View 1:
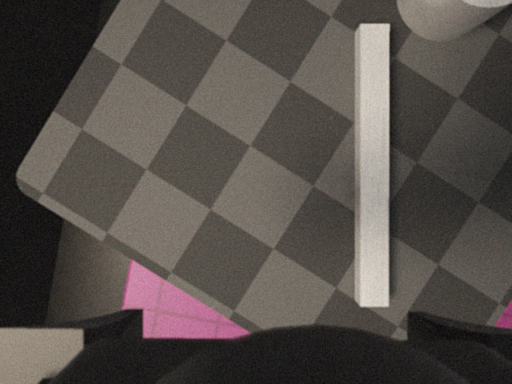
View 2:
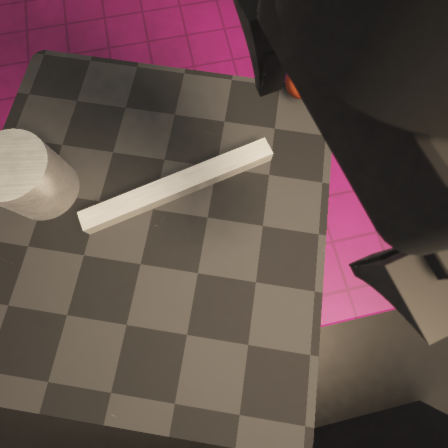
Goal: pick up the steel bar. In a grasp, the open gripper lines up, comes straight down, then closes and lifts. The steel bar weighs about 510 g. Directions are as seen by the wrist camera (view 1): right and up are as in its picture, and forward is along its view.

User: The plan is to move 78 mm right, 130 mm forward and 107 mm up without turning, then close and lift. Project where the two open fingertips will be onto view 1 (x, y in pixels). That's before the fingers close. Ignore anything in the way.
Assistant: [300, 119] and [440, 121]

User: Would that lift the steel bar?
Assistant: Yes.

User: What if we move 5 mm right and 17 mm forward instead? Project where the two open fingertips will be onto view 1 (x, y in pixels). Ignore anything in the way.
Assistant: [167, 311] and [403, 314]

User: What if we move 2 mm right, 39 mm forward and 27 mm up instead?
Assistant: [170, 243] and [380, 246]

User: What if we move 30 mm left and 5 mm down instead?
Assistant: [68, 338] and [332, 340]

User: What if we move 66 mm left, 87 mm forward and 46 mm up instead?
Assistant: [80, 203] and [247, 205]
